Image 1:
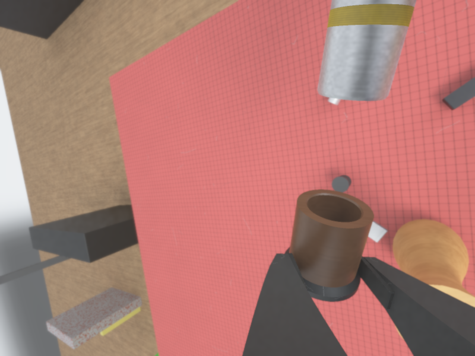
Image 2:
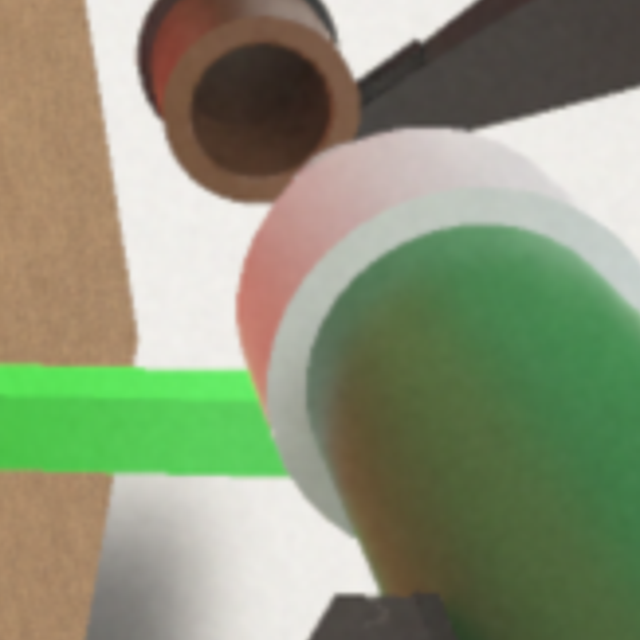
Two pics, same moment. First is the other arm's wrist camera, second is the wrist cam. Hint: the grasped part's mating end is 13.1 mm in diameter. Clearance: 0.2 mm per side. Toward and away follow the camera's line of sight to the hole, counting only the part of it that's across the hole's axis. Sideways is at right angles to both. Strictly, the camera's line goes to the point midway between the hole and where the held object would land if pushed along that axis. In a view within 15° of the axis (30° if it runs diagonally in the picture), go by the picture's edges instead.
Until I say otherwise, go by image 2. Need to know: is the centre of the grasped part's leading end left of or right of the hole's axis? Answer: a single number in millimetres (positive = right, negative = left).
3.8
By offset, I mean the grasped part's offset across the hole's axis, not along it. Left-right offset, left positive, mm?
-3.8 mm
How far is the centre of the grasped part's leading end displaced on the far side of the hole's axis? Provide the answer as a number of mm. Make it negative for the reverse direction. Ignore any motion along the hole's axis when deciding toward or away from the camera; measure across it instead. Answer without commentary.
2.3
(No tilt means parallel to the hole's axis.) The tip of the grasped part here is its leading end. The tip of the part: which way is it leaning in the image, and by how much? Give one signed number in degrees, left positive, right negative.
2.8°
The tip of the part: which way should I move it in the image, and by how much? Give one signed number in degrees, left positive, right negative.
-2.8°
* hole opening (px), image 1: [333, 206]
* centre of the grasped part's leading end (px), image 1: [350, 95]
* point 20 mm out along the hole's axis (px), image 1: [350, 130]
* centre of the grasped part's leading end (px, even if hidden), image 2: [359, 218]
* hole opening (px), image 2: [260, 112]
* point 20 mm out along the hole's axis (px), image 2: [289, 180]
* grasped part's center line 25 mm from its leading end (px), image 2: [445, 344]
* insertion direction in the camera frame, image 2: [-0.02, -0.26, 0.96]
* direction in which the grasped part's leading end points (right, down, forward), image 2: [-0.07, -0.24, 0.97]
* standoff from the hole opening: 28.0 mm
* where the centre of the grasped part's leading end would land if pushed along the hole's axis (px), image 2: [307, 116]
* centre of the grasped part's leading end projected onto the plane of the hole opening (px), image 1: [325, 212]
